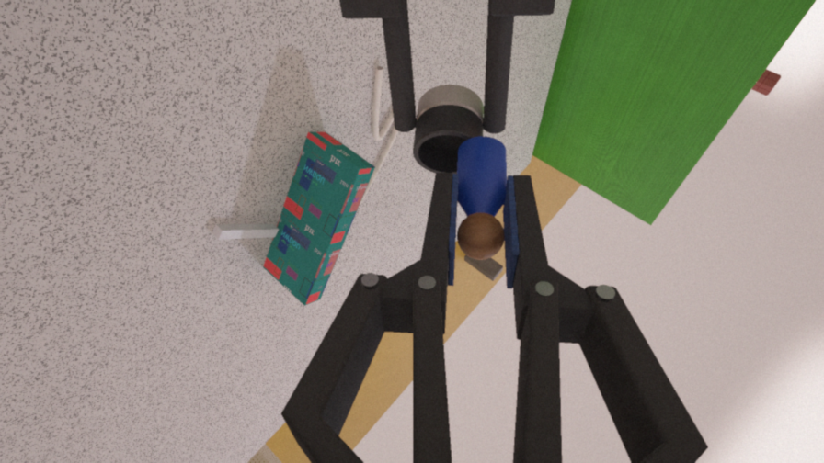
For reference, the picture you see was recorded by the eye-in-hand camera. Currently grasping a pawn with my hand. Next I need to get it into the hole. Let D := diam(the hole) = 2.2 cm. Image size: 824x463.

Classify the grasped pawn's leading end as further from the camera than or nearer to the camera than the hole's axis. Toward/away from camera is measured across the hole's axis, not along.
nearer
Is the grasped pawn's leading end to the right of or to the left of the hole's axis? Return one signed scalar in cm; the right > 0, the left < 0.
1.3
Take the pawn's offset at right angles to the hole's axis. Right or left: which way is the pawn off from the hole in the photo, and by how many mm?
Right, 13 mm
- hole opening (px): [447, 154]
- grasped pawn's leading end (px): [482, 151]
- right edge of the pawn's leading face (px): [504, 151]
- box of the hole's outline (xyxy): [418, 134, 477, 172]
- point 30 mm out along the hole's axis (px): [443, 224]
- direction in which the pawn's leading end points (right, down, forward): [0.09, -0.87, 0.49]
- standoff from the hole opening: 0.0 cm
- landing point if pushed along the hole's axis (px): [482, 150]
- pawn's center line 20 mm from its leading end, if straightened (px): [481, 197]
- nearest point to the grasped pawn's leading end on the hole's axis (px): [447, 155]
